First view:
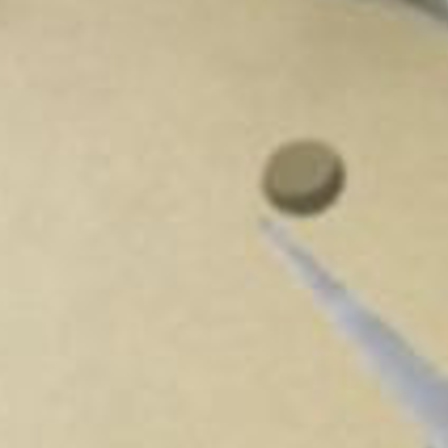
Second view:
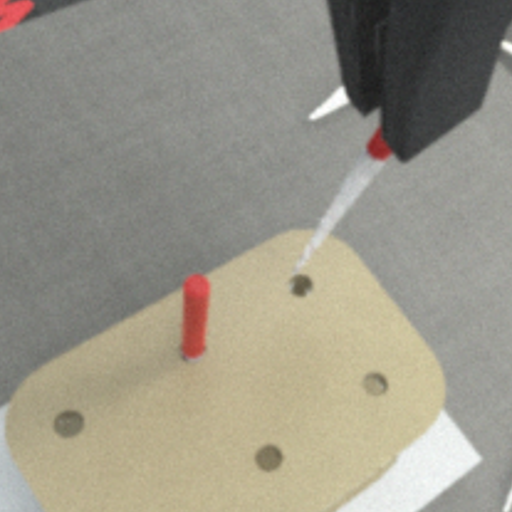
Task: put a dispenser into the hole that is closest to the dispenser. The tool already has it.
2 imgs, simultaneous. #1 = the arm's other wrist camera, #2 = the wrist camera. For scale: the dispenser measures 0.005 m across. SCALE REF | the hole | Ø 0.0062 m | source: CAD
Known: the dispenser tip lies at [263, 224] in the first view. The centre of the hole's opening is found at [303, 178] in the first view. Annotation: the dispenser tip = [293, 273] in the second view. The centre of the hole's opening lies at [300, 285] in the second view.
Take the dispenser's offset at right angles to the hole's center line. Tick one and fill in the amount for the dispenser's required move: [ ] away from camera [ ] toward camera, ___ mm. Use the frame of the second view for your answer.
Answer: Away from camera, 3.6 mm

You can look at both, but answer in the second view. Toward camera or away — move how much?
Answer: 3.6 mm away from the camera.

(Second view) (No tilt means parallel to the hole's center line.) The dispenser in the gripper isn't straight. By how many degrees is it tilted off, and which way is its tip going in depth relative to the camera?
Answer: 15°, tip toward the camera

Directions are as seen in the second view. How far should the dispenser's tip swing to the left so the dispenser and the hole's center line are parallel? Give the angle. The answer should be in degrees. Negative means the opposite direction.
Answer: -12

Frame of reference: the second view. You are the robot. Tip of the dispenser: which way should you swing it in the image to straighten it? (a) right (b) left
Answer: a

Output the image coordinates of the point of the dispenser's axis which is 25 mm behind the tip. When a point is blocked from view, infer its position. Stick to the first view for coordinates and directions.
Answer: [427, 395]

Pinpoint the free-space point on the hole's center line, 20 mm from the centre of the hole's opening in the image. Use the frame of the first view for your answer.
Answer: [338, 276]

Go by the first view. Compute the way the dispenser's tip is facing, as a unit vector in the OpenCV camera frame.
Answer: [-0.56, -0.35, 0.75]

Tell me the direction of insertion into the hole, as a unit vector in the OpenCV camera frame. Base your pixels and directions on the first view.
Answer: [-0.30, -0.26, 0.92]

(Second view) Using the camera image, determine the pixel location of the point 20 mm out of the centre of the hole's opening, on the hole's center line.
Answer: [312, 248]

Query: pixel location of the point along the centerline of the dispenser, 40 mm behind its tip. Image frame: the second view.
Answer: [370, 161]

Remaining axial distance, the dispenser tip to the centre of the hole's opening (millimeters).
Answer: 12.5 mm

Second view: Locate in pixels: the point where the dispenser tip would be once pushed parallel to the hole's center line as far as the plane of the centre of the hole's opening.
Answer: [287, 295]

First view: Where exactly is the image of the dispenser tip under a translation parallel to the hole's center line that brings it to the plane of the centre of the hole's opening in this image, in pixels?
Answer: [246, 166]

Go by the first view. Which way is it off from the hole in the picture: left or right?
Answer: Left
